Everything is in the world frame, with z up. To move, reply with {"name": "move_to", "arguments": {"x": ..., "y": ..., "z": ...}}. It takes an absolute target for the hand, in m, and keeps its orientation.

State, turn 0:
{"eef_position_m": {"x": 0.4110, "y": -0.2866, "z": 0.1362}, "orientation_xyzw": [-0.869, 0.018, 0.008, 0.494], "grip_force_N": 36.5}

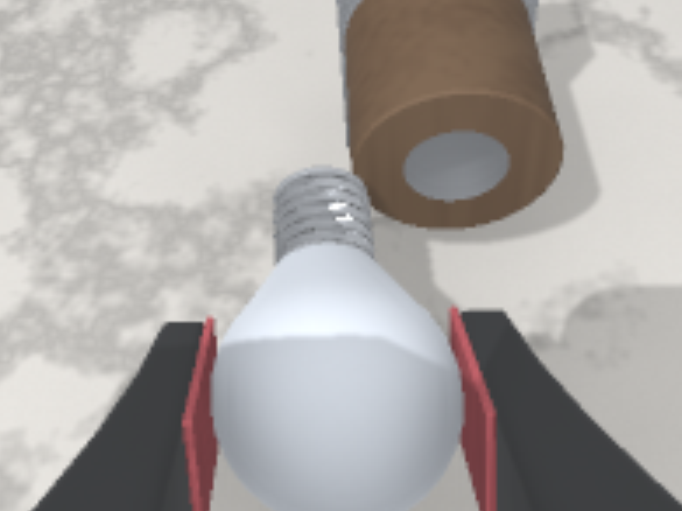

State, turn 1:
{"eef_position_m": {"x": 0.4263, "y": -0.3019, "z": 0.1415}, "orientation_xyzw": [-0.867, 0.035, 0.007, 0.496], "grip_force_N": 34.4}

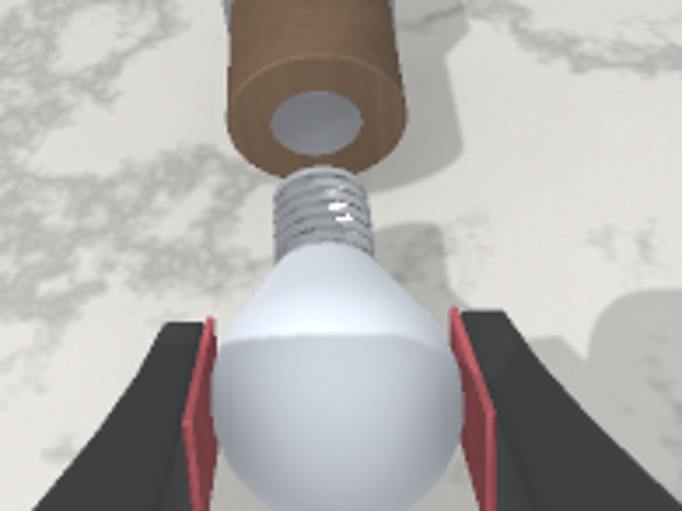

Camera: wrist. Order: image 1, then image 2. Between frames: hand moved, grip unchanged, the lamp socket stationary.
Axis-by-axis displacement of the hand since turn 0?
{"x": 0.0153, "y": -0.0153, "z": 0.0053}

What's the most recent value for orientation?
[-0.867, 0.035, 0.007, 0.496]
